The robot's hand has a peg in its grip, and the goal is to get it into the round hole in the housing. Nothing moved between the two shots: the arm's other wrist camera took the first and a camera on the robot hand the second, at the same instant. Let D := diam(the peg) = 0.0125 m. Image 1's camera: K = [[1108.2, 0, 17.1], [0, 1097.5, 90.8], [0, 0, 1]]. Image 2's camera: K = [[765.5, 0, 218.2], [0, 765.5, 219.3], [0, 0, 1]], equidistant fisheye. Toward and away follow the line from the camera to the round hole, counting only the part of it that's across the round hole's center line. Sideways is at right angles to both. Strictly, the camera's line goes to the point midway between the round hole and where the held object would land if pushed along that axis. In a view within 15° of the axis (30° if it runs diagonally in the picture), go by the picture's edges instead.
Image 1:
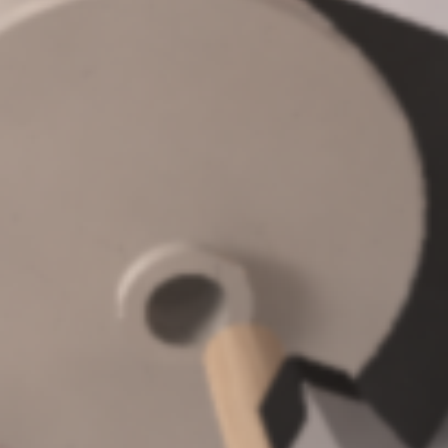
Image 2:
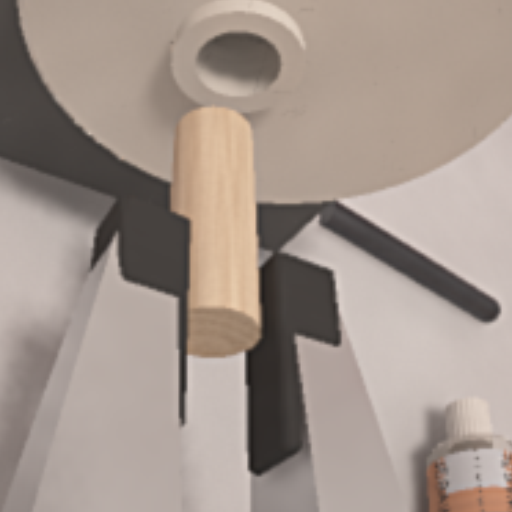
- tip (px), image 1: [244, 357]
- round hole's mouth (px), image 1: [186, 310]
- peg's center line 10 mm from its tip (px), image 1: [256, 395]
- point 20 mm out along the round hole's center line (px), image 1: [212, 382]
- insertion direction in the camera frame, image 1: [-0.04, -0.35, 0.94]
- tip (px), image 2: [213, 136]
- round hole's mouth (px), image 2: [238, 65]
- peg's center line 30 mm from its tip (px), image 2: [212, 289]
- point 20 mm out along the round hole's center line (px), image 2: [239, 155]
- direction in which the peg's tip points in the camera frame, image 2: [0.00, -0.76, 0.65]
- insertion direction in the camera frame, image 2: [0.01, -0.79, 0.61]
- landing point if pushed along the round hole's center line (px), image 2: [214, 95]
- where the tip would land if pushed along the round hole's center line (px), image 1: [230, 324]
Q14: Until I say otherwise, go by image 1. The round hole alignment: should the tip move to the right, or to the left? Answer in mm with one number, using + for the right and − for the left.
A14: -5.9
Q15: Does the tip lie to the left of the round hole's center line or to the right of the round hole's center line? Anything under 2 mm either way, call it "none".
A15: right
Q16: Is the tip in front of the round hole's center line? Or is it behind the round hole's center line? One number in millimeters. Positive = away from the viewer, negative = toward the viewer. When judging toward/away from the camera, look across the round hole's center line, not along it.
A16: +5.4
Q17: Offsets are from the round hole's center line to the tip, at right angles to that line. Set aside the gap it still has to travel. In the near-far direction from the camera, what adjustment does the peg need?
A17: Move it nearer the camera.
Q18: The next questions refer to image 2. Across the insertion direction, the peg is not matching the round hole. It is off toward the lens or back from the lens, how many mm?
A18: Back from the lens, 6.9 mm.
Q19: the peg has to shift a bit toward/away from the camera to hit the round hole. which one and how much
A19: toward, 6.9 mm
